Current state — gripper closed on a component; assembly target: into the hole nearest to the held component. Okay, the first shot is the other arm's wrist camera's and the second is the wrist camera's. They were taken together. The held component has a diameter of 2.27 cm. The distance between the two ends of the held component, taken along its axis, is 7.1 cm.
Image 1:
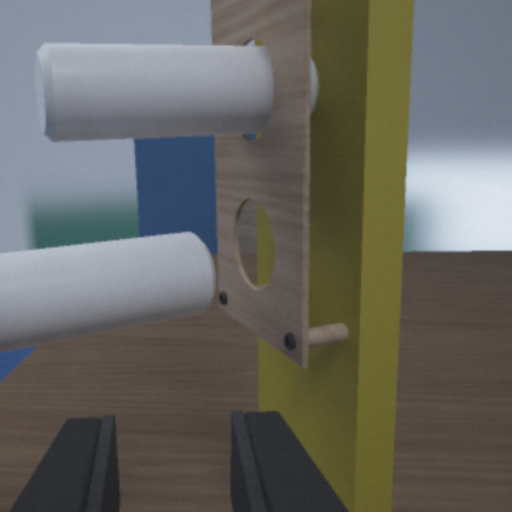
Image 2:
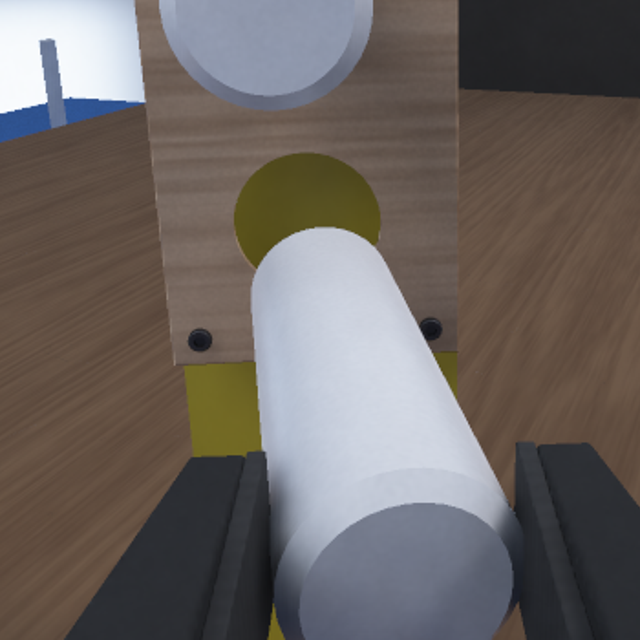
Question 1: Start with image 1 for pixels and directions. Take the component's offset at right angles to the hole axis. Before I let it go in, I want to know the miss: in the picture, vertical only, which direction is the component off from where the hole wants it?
Down
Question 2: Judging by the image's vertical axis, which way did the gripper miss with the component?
Down
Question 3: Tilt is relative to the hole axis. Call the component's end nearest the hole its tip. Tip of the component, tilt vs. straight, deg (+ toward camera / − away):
-7°
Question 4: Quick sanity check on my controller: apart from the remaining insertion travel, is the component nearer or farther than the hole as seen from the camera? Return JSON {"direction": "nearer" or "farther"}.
{"direction": "nearer"}
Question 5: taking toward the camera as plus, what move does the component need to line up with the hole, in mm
-1.2 mm
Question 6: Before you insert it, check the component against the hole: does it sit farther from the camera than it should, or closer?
Closer
